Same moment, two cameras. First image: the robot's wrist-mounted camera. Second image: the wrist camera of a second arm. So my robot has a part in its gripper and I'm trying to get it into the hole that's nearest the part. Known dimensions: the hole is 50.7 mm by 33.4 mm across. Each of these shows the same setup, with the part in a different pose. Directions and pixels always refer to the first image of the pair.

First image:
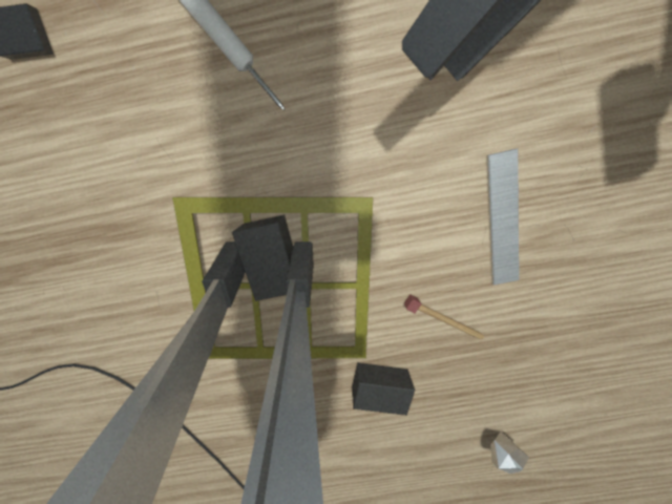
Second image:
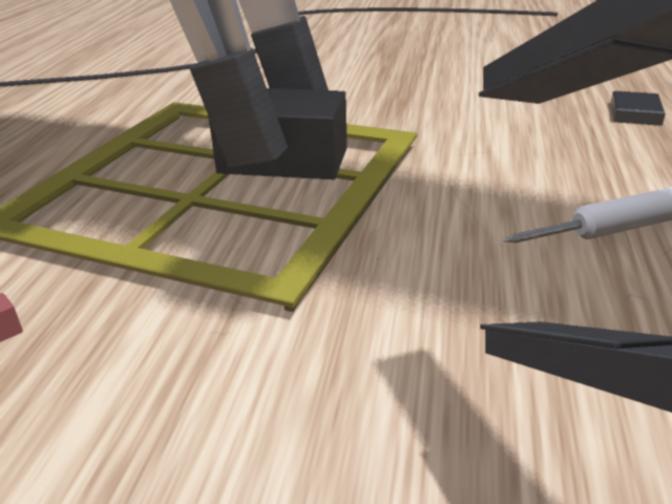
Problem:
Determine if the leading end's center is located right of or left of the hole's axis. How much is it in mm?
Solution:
0.0 mm

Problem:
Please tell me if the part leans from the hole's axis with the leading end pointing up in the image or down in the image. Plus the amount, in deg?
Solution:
0.0°

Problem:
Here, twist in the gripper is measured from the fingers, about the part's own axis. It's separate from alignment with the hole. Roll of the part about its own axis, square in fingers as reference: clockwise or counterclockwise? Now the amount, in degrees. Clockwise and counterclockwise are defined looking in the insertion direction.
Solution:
counterclockwise, 12.0°

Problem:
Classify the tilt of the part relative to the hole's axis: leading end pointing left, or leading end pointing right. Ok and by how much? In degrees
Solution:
0.0°

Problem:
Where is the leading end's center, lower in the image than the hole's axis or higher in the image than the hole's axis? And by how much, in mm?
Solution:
higher, 2.7 mm
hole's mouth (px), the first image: (277, 249)
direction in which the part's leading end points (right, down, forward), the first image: [-0.01, -0.32, 0.95]

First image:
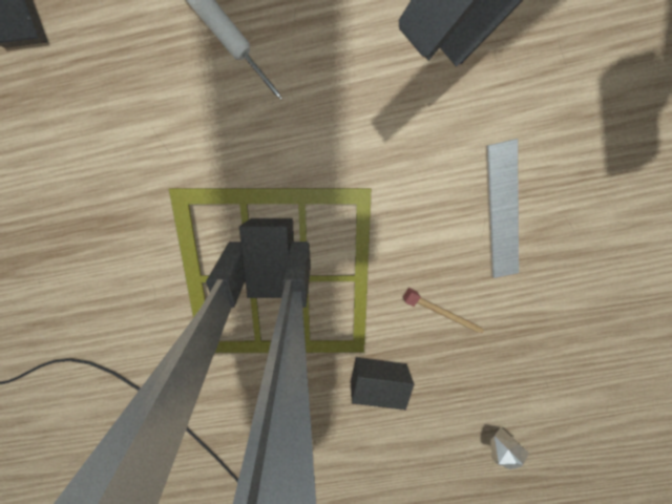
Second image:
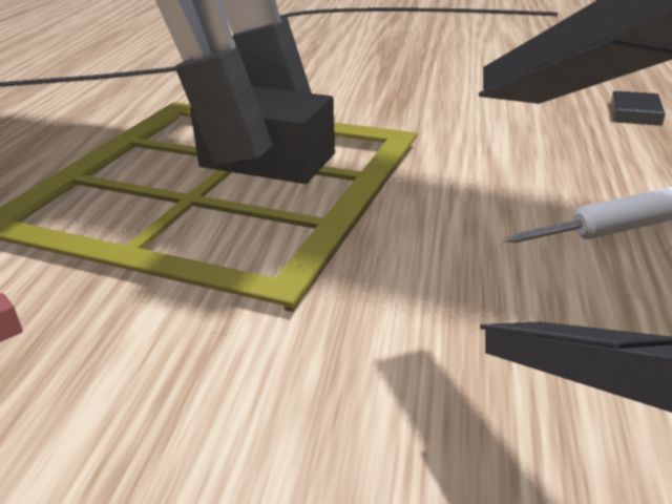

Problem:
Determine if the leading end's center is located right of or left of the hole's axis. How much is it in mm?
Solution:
right, 1.5 mm

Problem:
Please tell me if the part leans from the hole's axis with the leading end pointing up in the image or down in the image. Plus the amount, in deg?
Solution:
0.0°

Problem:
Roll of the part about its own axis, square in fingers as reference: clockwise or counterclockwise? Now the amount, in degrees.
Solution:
0.0°

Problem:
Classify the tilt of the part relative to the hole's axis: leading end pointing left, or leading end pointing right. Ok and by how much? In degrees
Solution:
right, 0.2°

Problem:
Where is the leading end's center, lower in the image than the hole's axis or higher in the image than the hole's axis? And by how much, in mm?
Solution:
lower, 3.1 mm
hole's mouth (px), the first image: (275, 241)
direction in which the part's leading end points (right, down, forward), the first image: [0.00, -0.32, 0.95]

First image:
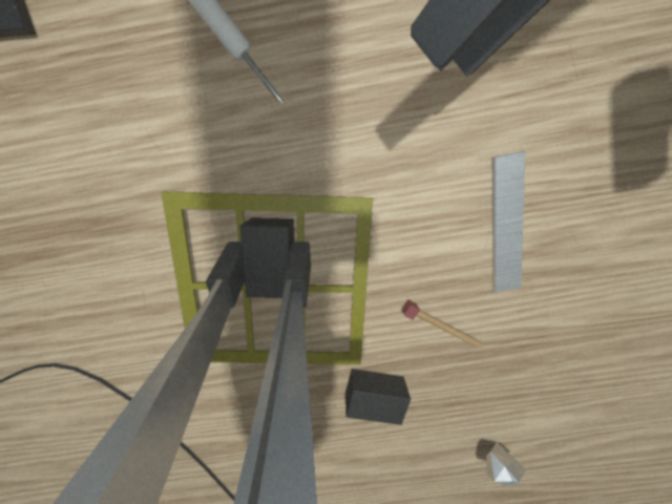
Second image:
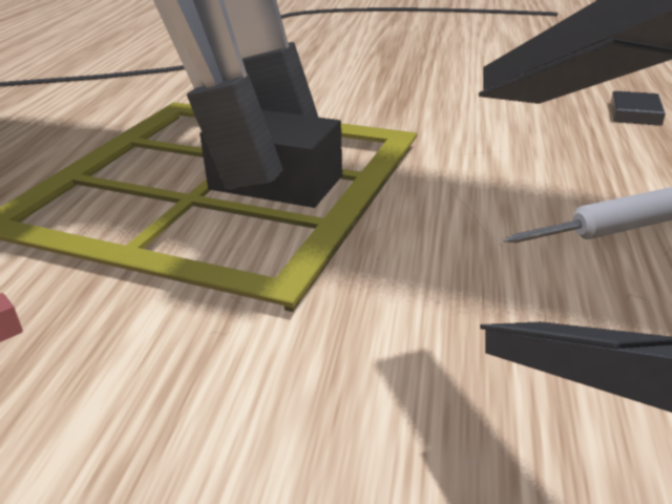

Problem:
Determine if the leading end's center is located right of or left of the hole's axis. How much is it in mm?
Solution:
right, 2.4 mm

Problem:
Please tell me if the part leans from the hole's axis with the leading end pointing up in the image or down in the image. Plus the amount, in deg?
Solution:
0.0°

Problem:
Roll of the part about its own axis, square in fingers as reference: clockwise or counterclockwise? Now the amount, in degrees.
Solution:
clockwise, 1.7°

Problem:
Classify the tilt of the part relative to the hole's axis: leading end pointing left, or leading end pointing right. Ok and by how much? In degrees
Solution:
right, 0.2°

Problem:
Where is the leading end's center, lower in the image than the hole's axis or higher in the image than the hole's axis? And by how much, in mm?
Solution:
lower, 0.1 mm
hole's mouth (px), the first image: (271, 249)
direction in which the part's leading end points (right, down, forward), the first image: [-0.01, -0.32, 0.95]

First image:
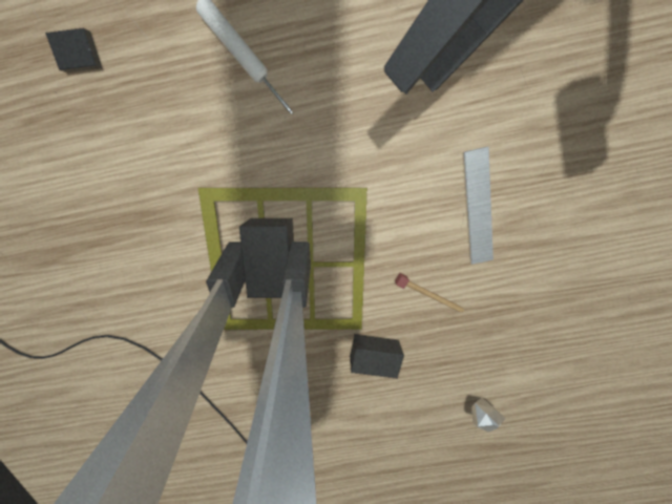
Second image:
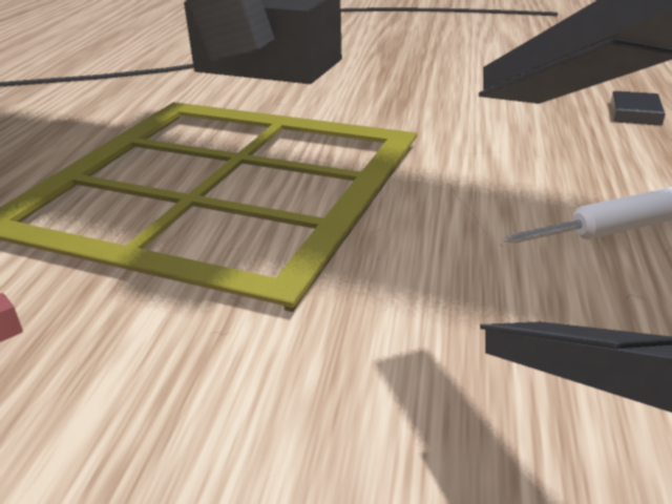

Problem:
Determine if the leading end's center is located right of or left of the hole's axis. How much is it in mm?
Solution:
0.0 mm

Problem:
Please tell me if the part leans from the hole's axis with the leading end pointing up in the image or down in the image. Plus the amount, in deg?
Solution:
0.0°

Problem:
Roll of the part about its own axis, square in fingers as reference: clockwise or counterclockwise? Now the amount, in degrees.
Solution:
0.0°

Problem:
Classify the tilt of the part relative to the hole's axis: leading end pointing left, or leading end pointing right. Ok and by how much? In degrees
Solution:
0.0°

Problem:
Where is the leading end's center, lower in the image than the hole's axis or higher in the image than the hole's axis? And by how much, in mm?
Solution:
0.0 mm
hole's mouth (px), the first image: (286, 232)
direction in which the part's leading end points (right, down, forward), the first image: [-0.01, -0.32, 0.95]
